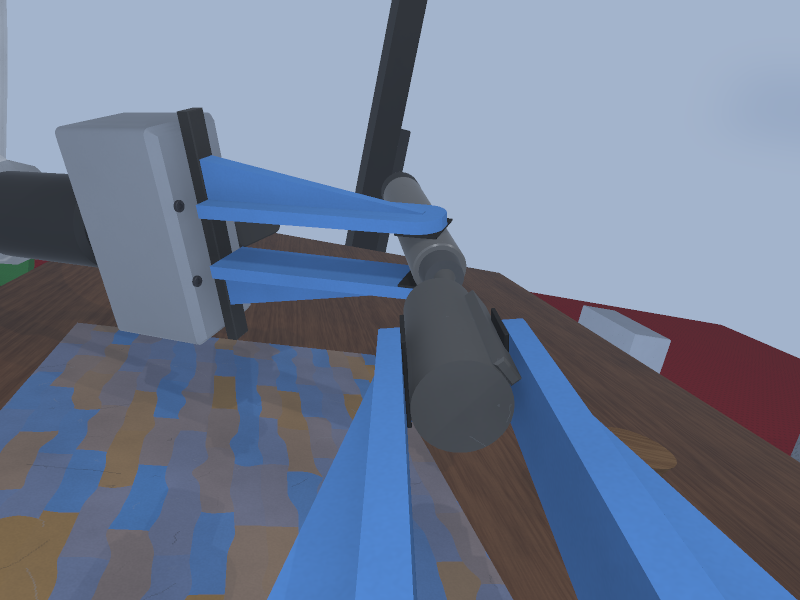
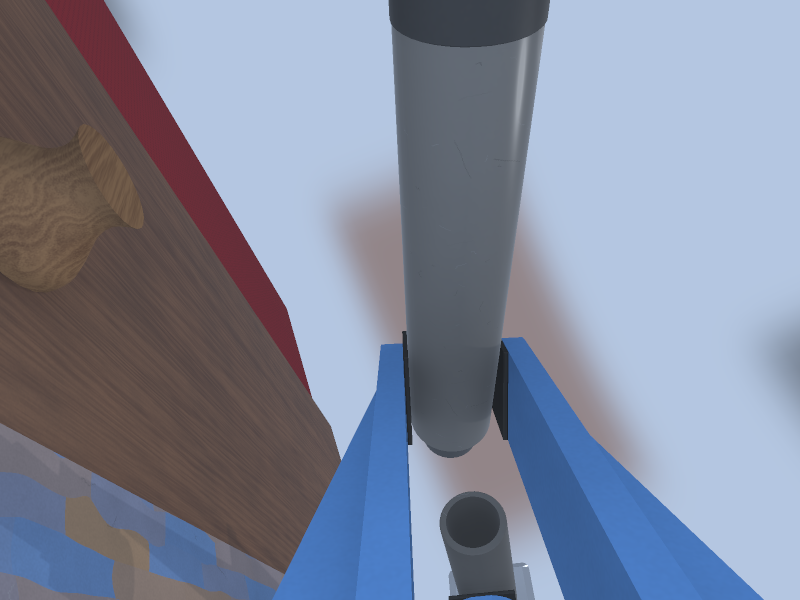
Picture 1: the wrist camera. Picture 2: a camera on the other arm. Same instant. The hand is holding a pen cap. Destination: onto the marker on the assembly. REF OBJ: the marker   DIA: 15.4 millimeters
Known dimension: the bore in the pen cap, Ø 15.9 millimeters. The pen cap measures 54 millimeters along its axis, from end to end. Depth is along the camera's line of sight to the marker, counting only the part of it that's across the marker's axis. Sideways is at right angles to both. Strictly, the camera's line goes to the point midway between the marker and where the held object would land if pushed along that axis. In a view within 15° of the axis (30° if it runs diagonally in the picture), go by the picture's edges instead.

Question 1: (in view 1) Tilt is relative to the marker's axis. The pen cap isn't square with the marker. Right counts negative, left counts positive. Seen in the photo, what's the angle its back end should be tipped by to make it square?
-2.8°

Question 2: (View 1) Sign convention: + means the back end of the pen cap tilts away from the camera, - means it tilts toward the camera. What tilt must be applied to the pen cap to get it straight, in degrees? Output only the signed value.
+10.0

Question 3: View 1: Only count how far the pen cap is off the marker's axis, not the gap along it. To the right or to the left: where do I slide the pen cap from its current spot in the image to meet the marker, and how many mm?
To the right, 5.9 mm

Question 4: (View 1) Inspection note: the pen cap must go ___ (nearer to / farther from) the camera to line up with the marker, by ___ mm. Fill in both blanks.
Farther from, 9.5 mm

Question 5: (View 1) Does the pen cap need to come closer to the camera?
No.

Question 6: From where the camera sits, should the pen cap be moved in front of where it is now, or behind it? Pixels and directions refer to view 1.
behind
